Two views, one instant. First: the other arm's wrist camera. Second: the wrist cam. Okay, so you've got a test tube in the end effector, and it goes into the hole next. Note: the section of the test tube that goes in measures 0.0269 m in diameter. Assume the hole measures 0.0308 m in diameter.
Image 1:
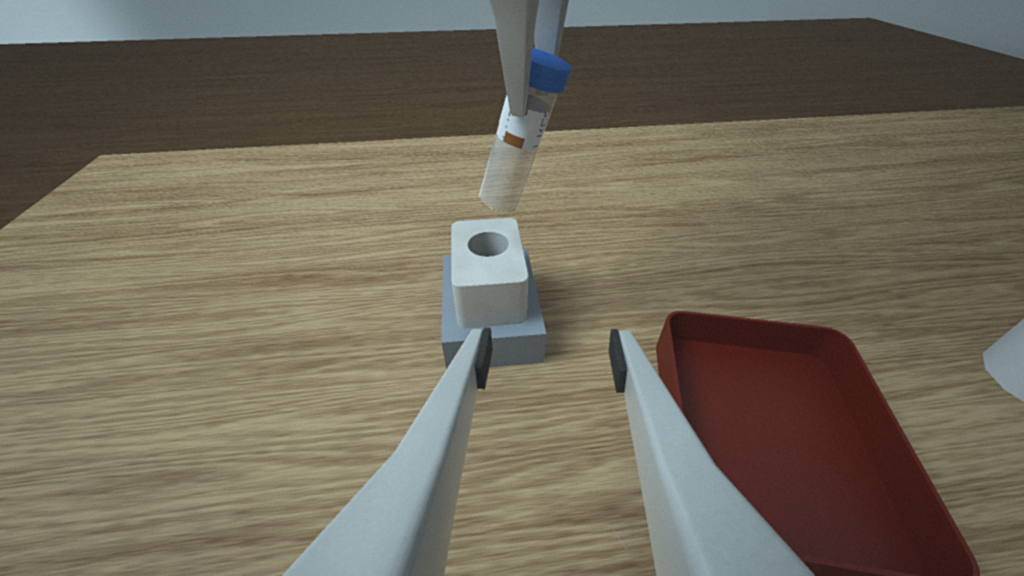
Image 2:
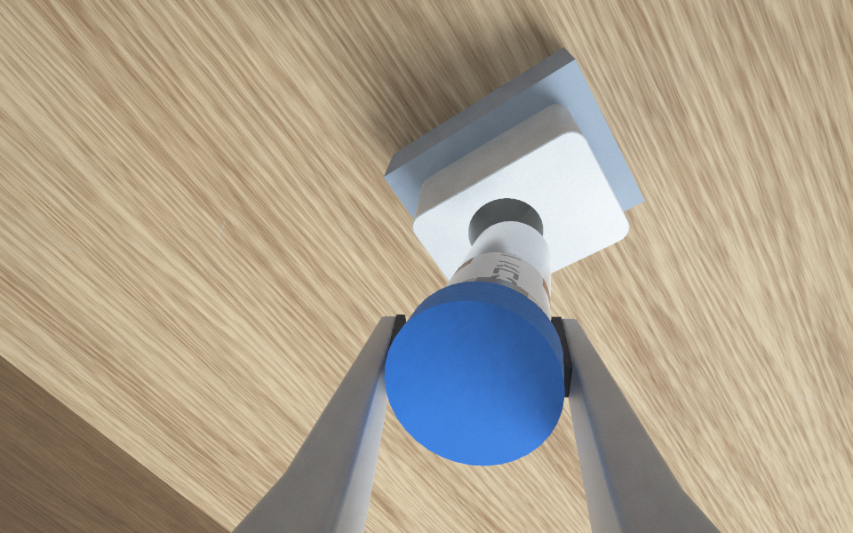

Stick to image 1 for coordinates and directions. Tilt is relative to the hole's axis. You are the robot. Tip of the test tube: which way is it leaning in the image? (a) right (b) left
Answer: b

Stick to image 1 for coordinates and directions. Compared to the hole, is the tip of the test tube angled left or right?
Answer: Left.

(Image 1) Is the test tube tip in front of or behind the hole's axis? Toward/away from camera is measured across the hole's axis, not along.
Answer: In front

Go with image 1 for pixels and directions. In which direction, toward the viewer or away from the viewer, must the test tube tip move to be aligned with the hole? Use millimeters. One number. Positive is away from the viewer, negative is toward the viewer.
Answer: 4

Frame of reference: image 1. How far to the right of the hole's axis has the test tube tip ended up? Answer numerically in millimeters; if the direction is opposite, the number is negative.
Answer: 8
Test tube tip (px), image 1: [498, 201]
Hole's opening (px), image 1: [488, 243]
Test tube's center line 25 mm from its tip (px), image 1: [508, 167]
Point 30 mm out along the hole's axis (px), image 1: [486, 209]
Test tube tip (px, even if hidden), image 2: [510, 259]
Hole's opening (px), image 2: [505, 232]
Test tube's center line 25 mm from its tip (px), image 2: [504, 280]
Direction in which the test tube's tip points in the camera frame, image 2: [0.22, -0.26, 0.94]
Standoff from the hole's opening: 39 mm
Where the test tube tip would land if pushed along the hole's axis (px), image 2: [505, 212]
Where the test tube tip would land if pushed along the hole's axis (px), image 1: [499, 246]
